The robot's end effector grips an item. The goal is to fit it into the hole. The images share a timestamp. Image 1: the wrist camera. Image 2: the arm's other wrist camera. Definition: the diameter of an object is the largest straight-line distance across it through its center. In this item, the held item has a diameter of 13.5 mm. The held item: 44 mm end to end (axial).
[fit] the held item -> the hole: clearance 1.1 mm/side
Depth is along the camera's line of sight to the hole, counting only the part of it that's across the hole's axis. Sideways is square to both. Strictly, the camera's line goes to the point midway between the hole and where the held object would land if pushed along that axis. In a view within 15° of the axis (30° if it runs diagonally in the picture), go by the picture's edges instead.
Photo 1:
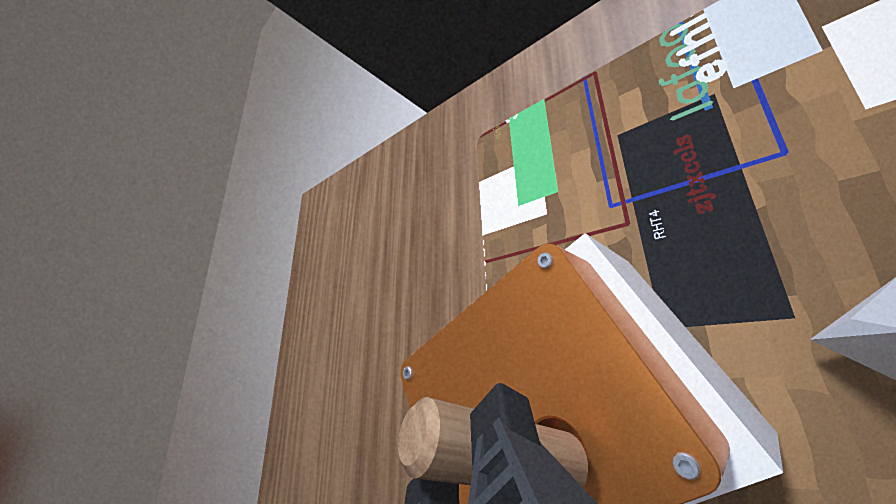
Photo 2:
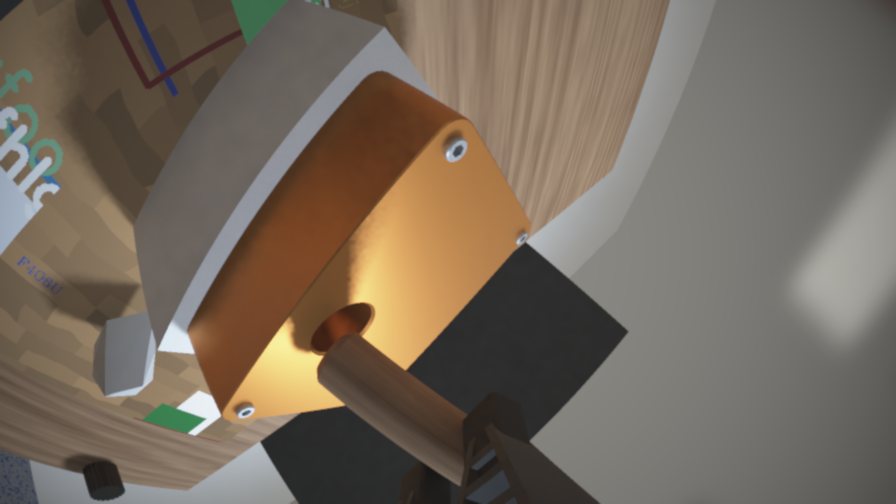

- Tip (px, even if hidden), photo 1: (568, 463)
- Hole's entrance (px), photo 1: (555, 451)
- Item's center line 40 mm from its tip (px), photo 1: (431, 437)
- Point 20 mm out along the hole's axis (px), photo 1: (514, 470)
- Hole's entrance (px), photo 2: (343, 330)
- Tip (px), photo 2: (332, 352)
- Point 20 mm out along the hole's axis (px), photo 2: (399, 402)
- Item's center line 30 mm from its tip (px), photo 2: (448, 440)
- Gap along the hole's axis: 3.2 mm
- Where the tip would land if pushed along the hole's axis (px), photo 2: (324, 341)
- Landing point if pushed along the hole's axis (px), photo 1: (574, 460)
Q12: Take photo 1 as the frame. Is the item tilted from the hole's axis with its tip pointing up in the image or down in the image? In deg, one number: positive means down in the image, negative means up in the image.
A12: 20.3
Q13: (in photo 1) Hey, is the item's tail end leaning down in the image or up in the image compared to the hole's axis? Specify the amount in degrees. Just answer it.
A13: Up, 20.3 degrees
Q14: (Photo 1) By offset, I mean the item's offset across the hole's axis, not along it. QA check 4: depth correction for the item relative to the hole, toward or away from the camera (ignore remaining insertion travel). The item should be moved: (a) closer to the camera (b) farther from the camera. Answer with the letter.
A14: b
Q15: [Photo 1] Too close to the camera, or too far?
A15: Too close.
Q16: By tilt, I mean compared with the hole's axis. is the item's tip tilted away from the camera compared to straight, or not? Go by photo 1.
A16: no
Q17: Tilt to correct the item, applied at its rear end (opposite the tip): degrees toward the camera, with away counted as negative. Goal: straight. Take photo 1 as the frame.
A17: 5.3°
